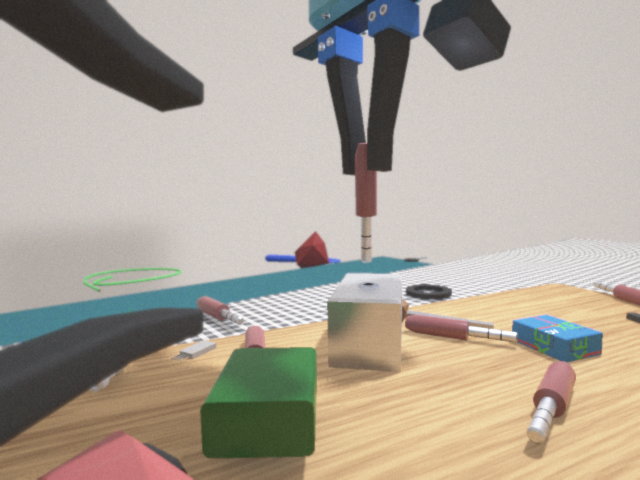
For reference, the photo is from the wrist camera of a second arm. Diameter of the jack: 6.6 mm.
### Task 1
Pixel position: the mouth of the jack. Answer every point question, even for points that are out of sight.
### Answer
[368, 284]
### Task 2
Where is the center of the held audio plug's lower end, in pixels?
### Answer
[366, 261]
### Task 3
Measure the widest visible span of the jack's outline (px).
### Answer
11 px
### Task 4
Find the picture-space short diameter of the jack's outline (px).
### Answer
2 px
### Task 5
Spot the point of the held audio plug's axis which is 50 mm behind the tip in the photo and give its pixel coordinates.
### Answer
[366, 181]
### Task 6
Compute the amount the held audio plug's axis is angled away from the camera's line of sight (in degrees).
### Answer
69°
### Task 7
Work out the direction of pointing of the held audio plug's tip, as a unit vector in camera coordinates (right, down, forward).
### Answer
[0.03, 0.95, 0.30]
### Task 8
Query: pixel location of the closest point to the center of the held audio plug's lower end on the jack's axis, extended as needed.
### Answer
[368, 261]
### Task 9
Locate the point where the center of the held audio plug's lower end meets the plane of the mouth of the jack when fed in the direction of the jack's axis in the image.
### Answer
[366, 284]
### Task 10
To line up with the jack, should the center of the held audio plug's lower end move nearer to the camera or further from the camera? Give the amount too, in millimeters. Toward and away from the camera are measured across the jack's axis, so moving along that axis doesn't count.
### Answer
Can't tell exactly from this view: probably between 5.0 mm nearer and 7.0 mm further. A closer look or another angle would help.
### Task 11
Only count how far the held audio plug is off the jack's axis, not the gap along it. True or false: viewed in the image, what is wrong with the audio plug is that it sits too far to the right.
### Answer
False
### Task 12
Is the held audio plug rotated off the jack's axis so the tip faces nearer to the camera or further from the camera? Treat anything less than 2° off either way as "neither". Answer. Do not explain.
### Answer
Further
